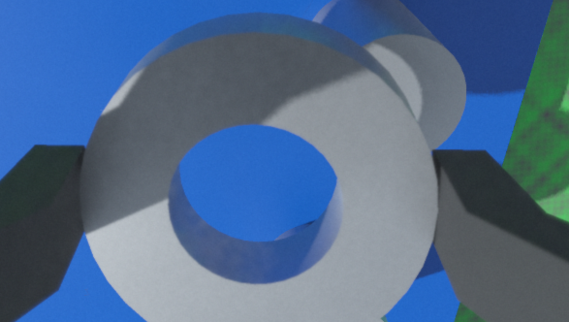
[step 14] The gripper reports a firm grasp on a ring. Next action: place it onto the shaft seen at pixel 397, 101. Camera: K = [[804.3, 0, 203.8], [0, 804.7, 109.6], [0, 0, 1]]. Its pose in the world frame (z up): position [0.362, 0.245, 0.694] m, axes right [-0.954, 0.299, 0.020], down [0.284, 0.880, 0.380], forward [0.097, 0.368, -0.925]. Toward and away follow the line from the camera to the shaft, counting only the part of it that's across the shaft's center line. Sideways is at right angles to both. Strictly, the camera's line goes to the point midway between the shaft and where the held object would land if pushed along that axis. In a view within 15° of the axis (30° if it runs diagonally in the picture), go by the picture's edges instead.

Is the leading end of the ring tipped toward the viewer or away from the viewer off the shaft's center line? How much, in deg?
6 degrees away
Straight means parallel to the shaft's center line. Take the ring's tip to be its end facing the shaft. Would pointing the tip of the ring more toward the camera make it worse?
No
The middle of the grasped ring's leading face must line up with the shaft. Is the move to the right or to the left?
Right
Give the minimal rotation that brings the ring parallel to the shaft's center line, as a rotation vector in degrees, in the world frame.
[-6, -5, 0]
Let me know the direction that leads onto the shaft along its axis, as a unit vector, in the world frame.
[0.00, 0.00, -1.00]
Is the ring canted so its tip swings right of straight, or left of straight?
Right
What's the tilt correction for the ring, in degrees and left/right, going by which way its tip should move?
5° left
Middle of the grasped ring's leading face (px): (258, 170)
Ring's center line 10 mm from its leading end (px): (255, 196)
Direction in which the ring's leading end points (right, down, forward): [0.10, -0.32, 0.94]
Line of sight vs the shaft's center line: 26 degrees
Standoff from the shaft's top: 12 mm
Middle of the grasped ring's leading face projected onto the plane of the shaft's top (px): (252, 140)
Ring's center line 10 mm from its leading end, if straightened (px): (263, 200)
